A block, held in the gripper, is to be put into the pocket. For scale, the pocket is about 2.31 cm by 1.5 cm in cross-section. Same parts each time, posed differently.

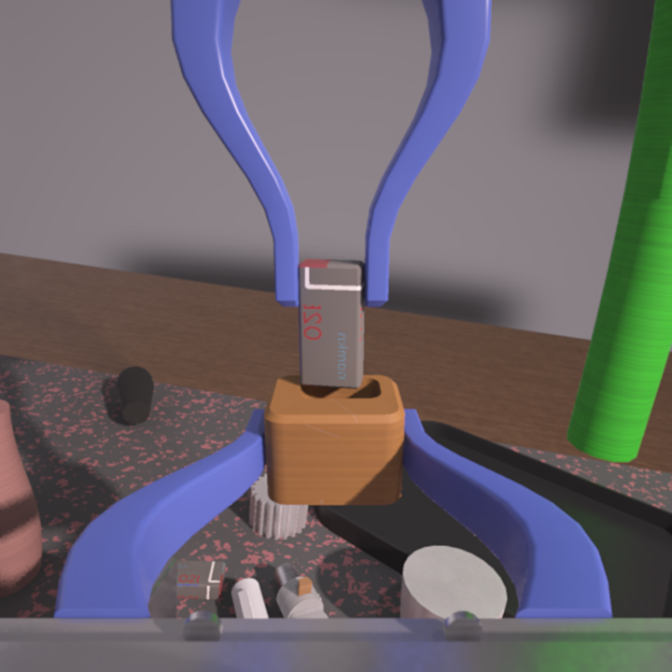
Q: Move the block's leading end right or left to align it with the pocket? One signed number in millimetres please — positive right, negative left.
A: 2

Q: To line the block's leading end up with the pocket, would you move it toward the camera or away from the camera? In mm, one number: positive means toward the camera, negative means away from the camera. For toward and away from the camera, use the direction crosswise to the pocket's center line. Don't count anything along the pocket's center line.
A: 4

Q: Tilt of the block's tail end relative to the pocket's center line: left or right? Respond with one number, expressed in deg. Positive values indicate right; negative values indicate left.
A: 0

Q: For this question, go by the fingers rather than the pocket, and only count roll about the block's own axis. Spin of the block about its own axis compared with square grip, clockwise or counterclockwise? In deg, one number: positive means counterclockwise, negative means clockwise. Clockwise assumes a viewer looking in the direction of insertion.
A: -9

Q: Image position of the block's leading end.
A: [332, 382]

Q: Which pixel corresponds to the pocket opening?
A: [340, 387]

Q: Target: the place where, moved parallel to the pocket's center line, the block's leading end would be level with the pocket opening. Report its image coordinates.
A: [332, 382]

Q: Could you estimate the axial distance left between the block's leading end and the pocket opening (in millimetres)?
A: 0 mm

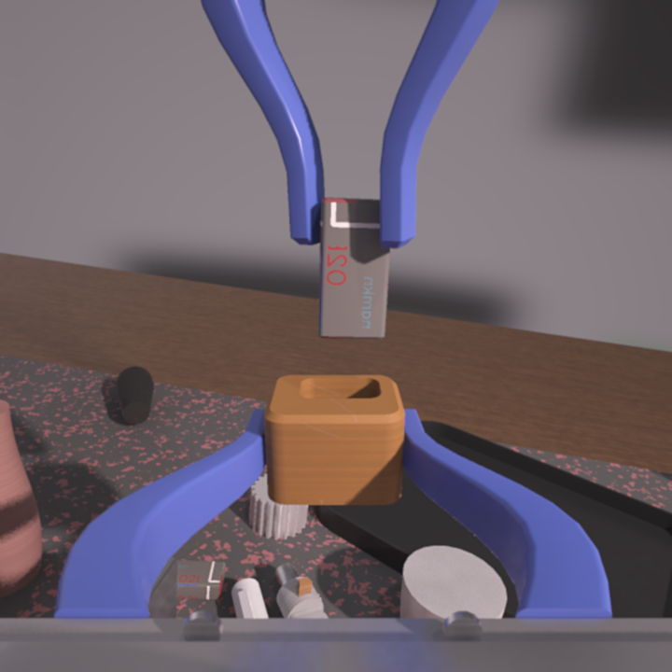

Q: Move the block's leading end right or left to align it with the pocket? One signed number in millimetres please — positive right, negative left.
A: -3

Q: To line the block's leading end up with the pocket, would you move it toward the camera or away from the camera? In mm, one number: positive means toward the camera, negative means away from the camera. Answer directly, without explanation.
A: -4

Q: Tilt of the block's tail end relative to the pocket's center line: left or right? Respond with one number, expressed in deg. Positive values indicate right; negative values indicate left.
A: 2

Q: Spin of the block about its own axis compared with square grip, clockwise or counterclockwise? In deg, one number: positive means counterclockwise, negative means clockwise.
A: 29

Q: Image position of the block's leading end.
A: [350, 334]

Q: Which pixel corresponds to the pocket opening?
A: [340, 387]

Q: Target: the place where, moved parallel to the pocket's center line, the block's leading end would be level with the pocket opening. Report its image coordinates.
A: [349, 393]

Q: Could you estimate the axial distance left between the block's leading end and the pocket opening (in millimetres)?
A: 17 mm

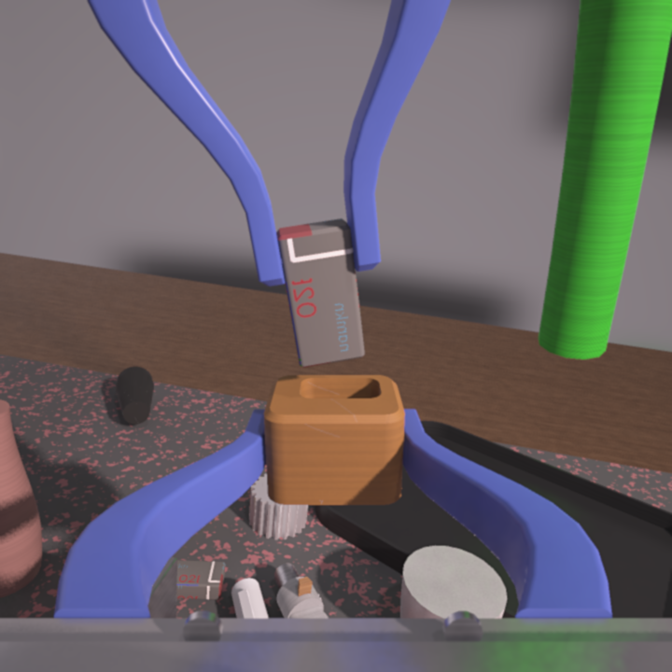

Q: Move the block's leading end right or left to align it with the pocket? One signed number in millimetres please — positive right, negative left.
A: 3

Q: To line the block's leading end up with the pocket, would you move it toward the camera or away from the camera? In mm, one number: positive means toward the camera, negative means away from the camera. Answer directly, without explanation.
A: -6

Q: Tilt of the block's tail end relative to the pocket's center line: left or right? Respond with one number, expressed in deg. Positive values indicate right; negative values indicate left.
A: -7

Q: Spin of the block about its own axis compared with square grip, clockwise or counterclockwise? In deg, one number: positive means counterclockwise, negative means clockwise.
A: 0

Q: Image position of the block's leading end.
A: [330, 356]

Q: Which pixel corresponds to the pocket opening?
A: [340, 387]

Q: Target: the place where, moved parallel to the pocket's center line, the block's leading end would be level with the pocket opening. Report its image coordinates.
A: [330, 395]

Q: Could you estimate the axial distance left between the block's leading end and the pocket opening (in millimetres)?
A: 12 mm

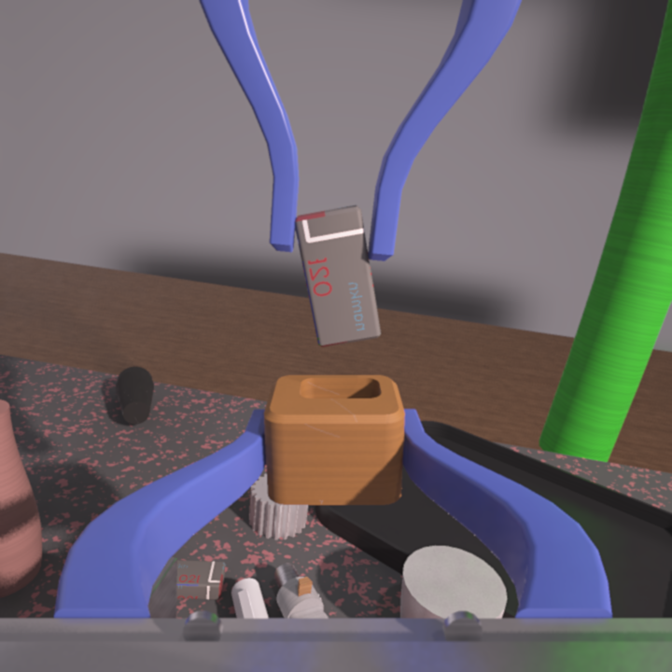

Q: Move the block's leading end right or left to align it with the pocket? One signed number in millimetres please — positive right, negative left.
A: -2

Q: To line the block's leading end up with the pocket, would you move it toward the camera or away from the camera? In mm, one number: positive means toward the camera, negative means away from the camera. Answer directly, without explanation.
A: 2

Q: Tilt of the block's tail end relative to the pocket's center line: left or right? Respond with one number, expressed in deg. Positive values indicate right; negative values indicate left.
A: -10

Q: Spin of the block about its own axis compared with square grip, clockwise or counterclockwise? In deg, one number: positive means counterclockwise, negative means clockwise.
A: 0

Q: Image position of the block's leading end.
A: [349, 338]

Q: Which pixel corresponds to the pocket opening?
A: [340, 387]

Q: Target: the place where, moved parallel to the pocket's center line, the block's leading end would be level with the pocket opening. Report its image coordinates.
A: [348, 385]

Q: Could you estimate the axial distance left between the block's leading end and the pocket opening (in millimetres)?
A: 14 mm
